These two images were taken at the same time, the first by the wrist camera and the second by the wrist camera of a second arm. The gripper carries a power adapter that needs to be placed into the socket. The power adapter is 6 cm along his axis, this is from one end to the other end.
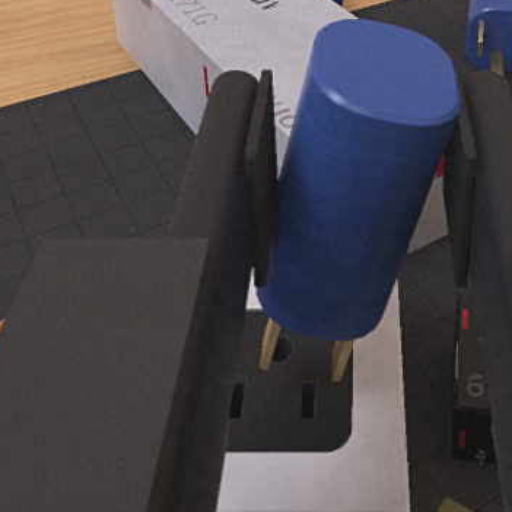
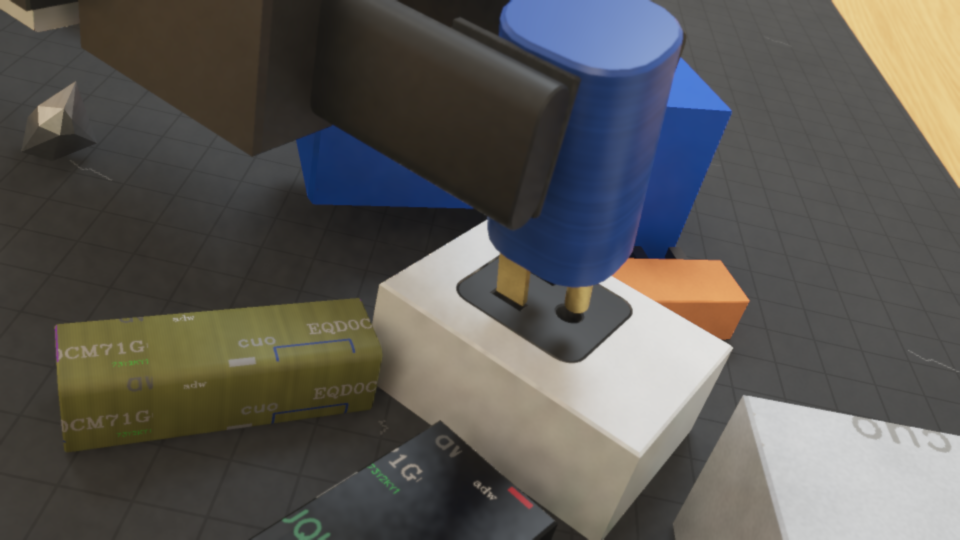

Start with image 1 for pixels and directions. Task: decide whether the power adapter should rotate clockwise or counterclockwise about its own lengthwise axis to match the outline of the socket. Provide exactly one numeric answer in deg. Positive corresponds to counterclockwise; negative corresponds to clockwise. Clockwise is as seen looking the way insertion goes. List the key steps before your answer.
Across its leading end, its midline runs from (264, 330) to (340, 343)
Matched to the socket, that would run from (264, 330) to (340, 343)
So it's rolled about 0°
Answer: 0
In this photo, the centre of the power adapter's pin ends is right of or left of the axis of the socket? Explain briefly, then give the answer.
Leading end at (302, 337), socket at (275, 374)
Gap along the axis ≈ 6.5 mm
Pushed straight in, it lands at (303, 362)
Its miss has a component of 29.2 px right
Scale that way ≈ 5.47 px/mm
Offset = 29.2 / 5.47 = 5.3 mm
Answer: right
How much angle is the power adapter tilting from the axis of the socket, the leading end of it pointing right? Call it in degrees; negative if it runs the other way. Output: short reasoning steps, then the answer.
Leading end at (302, 337)
50 mm back along its center line: (370, 119)
If it were straight, that would be at (292, 105)
The difference has a component of 76.2 px right
At about 6.45 px/mm, that's 76.2 / 6.45 = 11.8 mm
Its top leans asin(11.8 / 50) = 14° that way, so its leading end points left
Answer: -14
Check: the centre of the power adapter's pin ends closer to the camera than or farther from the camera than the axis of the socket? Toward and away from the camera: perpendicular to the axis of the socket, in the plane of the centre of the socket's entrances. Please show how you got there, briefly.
Image 1: leading end at (302, 337), socket at (275, 374)
Image 2: leading end at (551, 290), socket at (545, 298)
Let g be the gap along the axis, d the offset away from image 1's camera, and s the offset to the right in image 1
s ≈ 5.3 mm
In image 1 it looks 5.5 mm out along the axis: 0.64 g + 0.77 d - 0.02 s = 5.5
In image 2 it looks 1.8 mm out along the axis: 0.8 g - 0.15 d - 0.58 s = 1.8
Solving: g = 6.5 mm, d = 1.9 mm
Answer: farther
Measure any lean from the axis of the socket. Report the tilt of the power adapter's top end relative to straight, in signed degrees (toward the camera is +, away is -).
+3°
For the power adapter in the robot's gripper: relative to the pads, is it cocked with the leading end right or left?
left
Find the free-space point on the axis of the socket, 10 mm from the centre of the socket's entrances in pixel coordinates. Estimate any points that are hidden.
(272, 334)
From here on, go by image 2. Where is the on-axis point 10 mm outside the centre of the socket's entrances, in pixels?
(558, 260)
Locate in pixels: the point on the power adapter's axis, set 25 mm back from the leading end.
(565, 197)
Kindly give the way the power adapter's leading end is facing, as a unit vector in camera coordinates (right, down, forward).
[-0.03, 0.68, 0.73]
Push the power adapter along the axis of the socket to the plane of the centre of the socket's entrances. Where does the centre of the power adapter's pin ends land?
(543, 315)
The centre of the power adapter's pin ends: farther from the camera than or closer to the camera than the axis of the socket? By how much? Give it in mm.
5.7 mm closer
